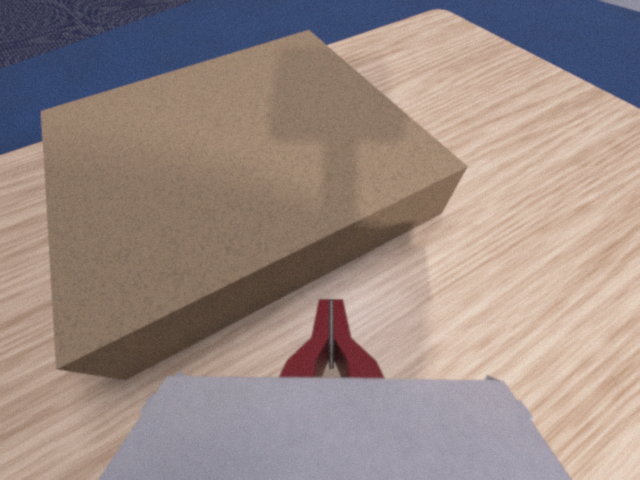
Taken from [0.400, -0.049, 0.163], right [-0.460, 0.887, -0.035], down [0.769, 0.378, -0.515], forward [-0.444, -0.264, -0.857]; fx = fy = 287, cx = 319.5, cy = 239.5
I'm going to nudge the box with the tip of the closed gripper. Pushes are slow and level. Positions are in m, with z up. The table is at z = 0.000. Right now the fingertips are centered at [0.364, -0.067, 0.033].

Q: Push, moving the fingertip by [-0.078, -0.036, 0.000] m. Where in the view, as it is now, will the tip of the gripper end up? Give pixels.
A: [335, 172]

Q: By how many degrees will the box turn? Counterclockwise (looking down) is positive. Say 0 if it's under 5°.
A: 17

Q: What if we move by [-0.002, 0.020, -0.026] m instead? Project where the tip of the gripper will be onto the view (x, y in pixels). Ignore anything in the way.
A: [366, 339]

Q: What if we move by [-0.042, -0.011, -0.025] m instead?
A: [345, 253]

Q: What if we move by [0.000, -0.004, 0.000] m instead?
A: [323, 306]

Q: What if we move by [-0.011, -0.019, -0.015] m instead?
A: [308, 283]

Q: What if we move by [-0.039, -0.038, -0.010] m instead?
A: [302, 228]

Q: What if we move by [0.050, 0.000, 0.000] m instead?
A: [273, 422]
